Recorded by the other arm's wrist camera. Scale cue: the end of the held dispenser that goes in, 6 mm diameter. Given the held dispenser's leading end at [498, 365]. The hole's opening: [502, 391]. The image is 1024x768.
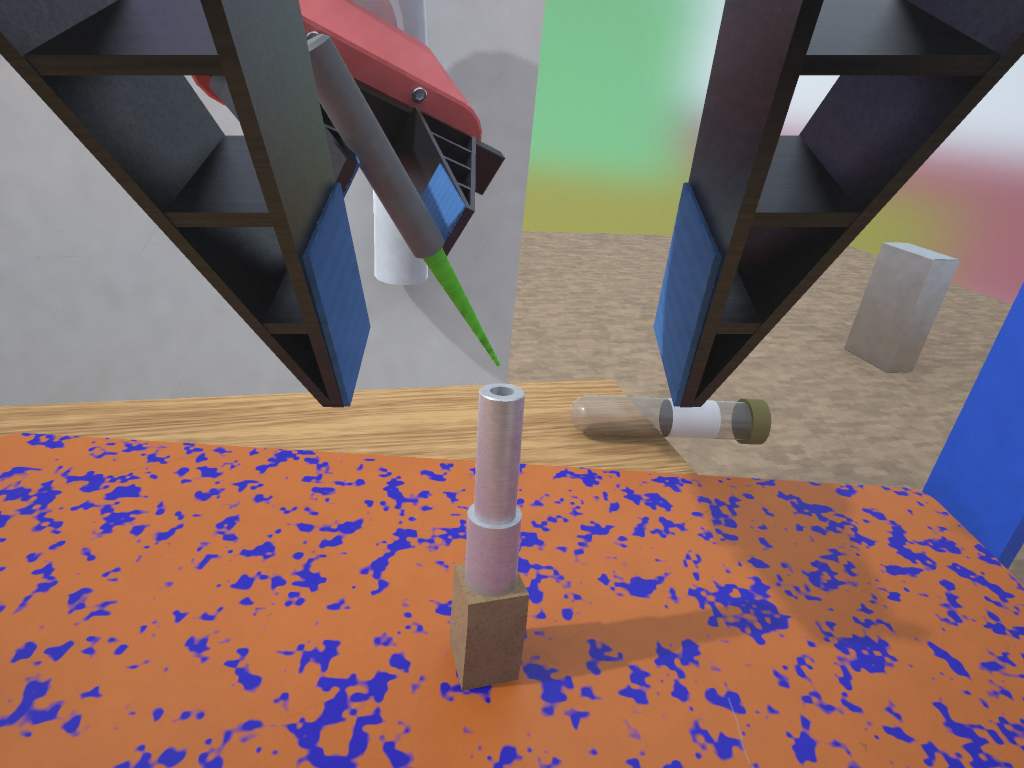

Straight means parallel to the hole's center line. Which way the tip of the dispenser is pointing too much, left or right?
It points too much to the right.
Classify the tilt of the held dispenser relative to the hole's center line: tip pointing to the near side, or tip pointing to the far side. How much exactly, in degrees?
23 degrees to the far side
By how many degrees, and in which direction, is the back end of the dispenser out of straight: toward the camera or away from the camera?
23°, toward the camera
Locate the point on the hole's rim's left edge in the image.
[489, 390]
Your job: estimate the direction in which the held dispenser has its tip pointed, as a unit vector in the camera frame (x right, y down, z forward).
[0.39, 0.67, 0.63]
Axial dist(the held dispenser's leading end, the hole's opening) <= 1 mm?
No
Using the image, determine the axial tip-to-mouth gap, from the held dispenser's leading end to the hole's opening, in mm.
8.7
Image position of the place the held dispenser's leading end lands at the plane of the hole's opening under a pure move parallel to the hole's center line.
[497, 391]
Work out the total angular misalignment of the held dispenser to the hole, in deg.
34
